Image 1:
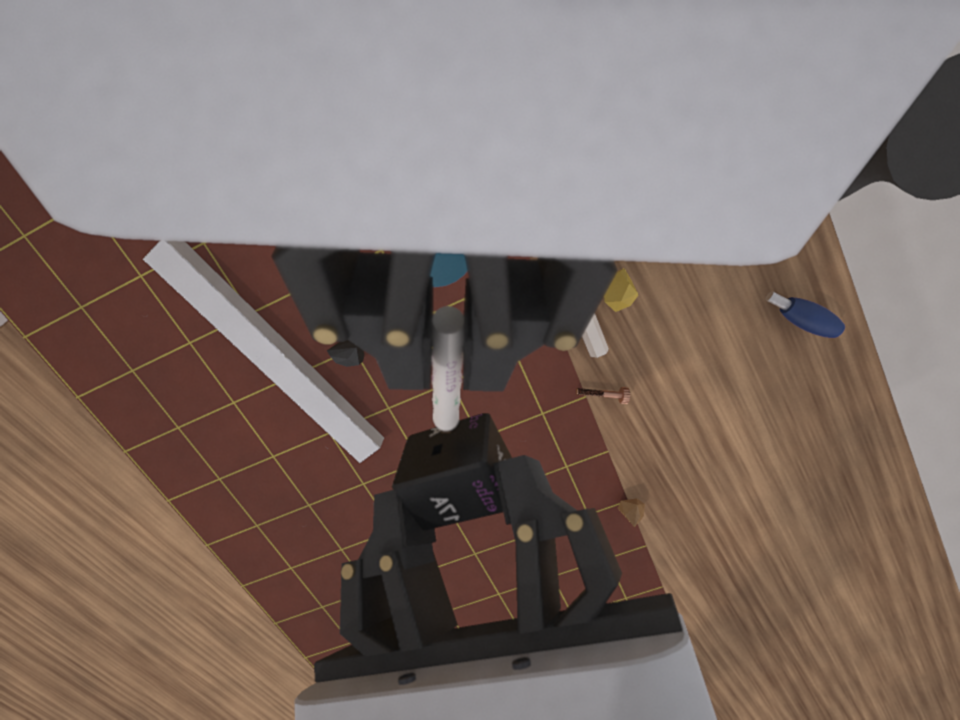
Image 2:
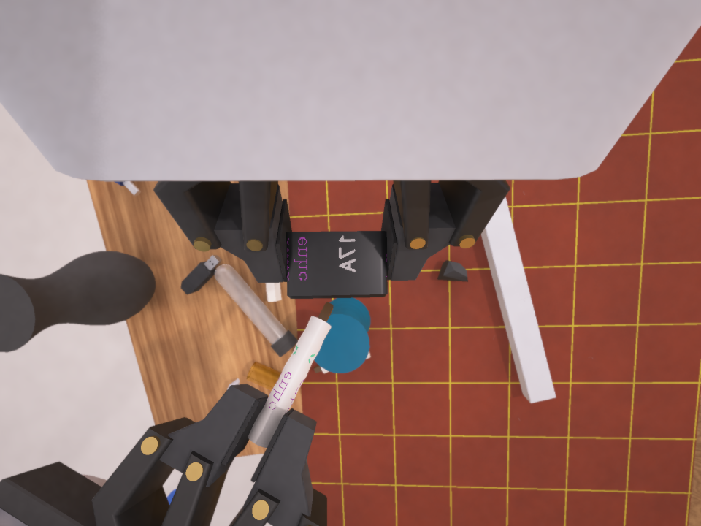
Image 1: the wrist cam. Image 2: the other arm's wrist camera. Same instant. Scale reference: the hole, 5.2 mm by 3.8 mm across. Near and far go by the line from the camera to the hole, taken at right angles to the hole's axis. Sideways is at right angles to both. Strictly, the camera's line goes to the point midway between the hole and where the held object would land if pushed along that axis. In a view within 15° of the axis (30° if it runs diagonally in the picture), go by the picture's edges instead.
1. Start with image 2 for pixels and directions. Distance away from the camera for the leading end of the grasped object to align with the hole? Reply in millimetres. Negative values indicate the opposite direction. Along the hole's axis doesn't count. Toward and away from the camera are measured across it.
-5.1
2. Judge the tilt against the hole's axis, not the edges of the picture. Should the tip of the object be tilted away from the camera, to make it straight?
No
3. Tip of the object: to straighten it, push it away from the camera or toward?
Toward
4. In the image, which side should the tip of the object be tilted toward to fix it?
Left
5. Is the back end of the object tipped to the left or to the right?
left
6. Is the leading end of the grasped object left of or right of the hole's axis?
left
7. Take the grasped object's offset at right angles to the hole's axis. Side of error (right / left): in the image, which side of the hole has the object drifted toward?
Left
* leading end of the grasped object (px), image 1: (445, 428)
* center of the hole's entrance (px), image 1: (437, 449)
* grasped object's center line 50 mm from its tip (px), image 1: (448, 327)
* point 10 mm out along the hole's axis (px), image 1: (424, 428)
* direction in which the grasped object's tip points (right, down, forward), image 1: [-0.07, 0.65, 0.75]
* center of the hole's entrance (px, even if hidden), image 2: (341, 294)
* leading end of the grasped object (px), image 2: (330, 304)
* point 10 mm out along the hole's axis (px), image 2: (342, 321)
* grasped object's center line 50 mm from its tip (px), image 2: (263, 432)
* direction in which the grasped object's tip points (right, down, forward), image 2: [0.44, -0.83, 0.34]
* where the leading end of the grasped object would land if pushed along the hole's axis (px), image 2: (330, 294)
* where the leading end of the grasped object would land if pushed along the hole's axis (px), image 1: (450, 436)
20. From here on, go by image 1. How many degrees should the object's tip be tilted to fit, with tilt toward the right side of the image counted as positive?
15.3°
